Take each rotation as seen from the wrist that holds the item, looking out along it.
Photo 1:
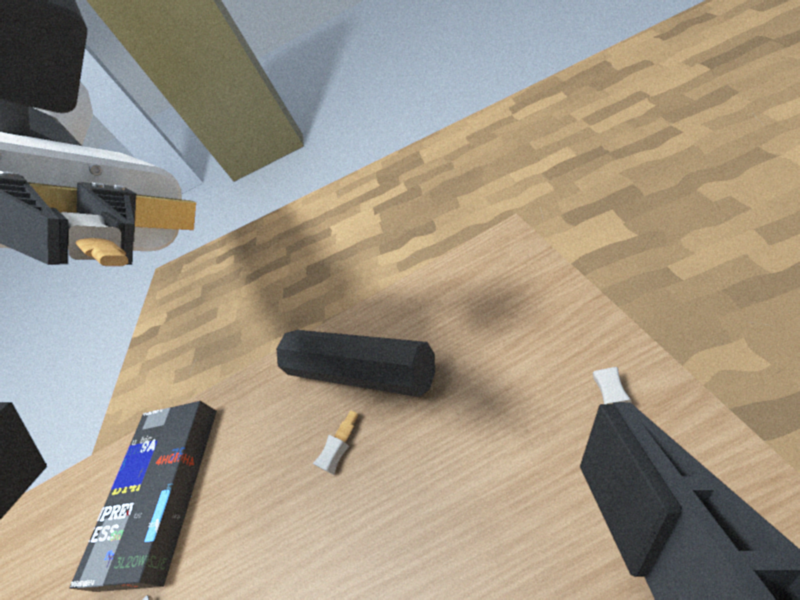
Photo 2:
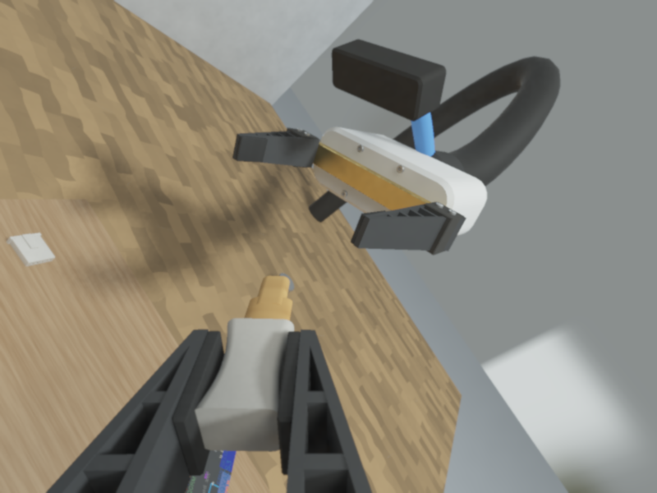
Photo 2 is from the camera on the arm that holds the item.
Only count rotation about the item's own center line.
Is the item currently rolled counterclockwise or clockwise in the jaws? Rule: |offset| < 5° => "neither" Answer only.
neither
